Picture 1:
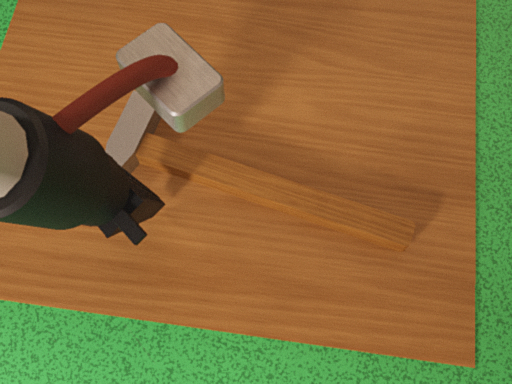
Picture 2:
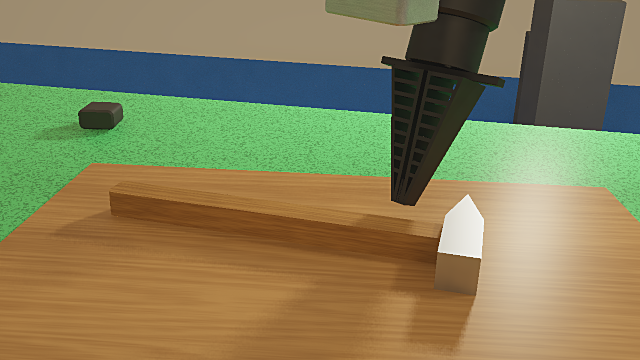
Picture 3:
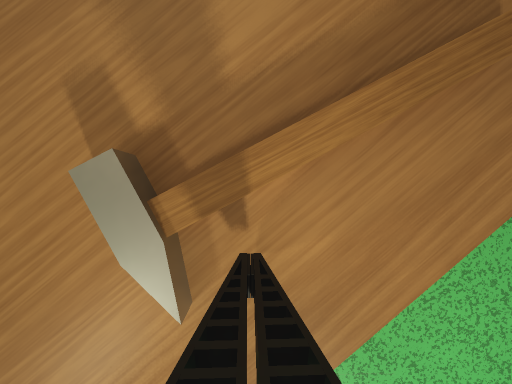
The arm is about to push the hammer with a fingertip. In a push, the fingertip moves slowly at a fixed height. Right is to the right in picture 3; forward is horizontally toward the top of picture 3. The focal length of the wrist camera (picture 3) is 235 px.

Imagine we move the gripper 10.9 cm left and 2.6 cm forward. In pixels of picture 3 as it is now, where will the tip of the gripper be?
[63, 221]

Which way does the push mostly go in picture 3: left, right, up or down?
left

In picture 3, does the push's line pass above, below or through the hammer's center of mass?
Below it

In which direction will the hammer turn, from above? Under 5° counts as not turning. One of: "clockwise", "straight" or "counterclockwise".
clockwise
